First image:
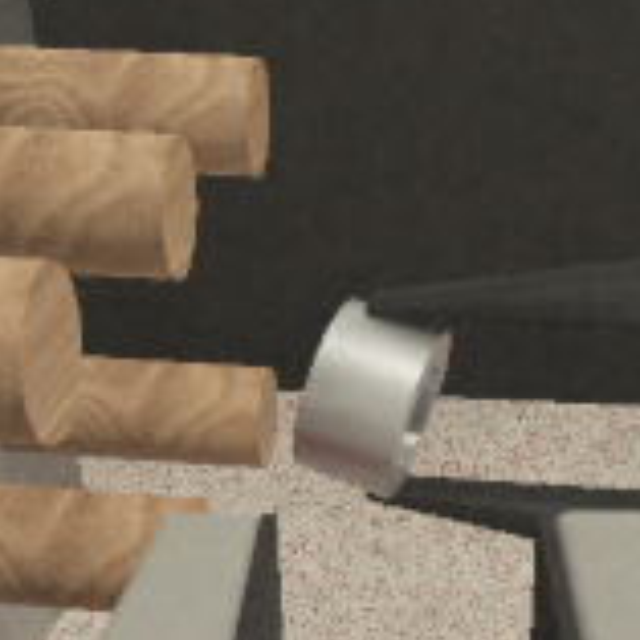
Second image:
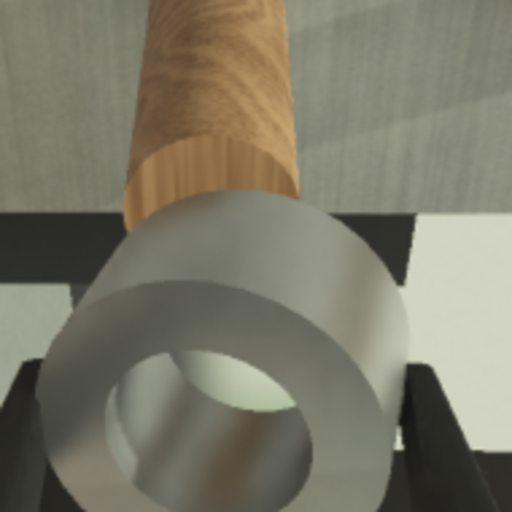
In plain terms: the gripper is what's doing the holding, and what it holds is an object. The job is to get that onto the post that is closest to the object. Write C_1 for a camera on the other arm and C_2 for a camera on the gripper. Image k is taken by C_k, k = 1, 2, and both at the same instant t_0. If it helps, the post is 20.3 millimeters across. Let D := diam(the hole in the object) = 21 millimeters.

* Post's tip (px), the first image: (268, 418)
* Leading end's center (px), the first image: (326, 382)
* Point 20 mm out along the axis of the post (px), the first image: (366, 424)
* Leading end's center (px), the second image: (250, 334)
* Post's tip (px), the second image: (211, 213)
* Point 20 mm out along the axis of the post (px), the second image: (208, 329)
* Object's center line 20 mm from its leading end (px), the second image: (207, 439)
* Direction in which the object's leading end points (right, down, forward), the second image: [0.26, -0.53, 0.81]
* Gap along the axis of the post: 10.3 mm
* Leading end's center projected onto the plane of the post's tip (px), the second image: (249, 277)
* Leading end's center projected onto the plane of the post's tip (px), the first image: (276, 379)
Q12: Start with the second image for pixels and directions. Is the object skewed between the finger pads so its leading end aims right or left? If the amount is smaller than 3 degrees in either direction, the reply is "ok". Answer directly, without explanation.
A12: Right
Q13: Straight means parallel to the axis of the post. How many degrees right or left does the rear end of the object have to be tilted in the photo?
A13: 13° right.
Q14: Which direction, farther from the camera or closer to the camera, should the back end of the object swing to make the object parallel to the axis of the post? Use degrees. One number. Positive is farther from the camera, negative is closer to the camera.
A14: 10
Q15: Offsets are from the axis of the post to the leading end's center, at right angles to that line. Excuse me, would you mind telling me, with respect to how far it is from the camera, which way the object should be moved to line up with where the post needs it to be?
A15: Nearer the camera
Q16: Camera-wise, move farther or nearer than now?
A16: Nearer
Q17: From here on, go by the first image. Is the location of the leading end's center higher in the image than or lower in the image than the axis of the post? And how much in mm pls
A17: Higher, 7.9 mm
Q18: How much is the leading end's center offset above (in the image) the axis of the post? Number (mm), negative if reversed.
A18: 7.9
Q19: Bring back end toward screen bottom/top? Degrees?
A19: Toward screen top, 16°
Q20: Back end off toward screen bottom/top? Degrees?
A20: Toward screen bottom, 16°
